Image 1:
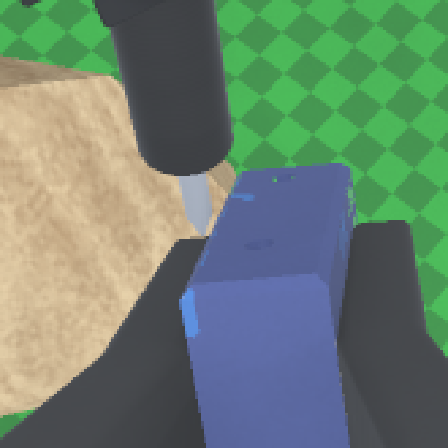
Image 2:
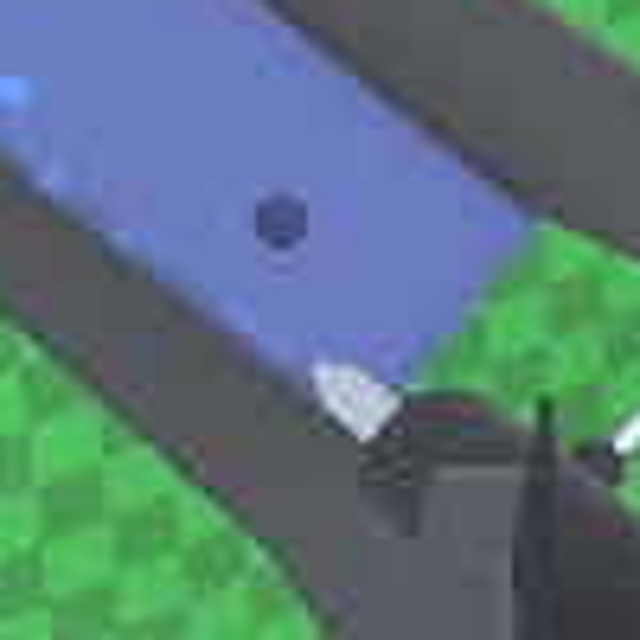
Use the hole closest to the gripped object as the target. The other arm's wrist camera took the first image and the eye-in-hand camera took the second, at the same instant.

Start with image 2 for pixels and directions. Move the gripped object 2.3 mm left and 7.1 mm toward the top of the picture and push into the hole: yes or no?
No. Swing the gripped object's tail end 30° left and 14° toward the top of the picture, pivoting on its tip. Then make that move, and push it straight in.
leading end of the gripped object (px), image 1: (203, 235)
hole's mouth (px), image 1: (259, 244)
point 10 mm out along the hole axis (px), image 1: (245, 153)
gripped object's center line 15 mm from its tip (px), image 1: (185, 137)
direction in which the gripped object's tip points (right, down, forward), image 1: [-0.10, 0.60, 0.80]
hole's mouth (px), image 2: (280, 221)
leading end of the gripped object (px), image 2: (315, 365)
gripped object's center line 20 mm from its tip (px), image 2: (487, 509)
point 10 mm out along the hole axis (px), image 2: (251, 233)
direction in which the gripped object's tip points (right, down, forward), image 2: [-0.50, -0.30, 0.81]
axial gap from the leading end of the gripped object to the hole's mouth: 3.9 mm
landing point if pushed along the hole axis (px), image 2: (325, 358)
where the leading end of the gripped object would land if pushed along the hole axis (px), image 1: (209, 271)
